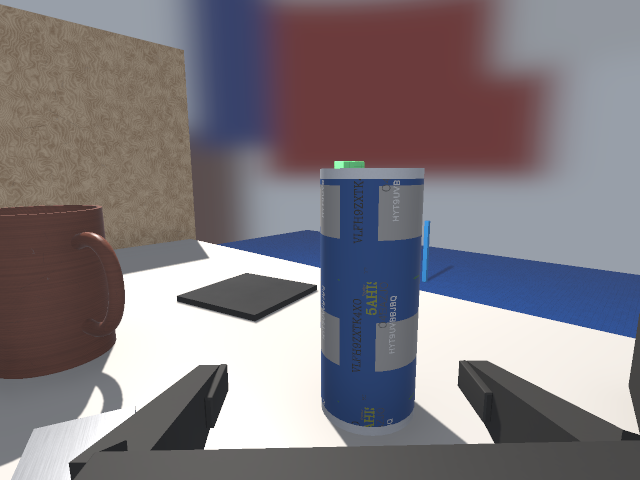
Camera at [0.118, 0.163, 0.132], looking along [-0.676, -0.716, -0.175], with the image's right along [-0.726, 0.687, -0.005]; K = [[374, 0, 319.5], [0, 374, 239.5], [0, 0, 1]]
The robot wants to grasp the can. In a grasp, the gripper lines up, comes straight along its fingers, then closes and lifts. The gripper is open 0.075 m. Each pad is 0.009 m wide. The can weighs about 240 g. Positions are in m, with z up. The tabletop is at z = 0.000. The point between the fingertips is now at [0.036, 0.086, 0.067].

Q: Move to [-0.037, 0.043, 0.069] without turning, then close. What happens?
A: It's held firmly, and lifts cleanly.

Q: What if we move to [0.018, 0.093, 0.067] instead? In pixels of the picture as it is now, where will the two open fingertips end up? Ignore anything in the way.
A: [284, 365] and [501, 361]

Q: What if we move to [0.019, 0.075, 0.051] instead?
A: [253, 388] and [447, 384]

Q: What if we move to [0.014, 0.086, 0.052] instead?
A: [283, 392] and [483, 389]

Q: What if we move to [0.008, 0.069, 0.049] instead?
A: [268, 375] and [447, 372]

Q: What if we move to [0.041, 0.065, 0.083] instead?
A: [182, 315] and [396, 312]

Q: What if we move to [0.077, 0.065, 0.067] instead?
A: [64, 400] and [322, 395]

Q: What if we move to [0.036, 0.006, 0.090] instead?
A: [137, 265] and [298, 264]
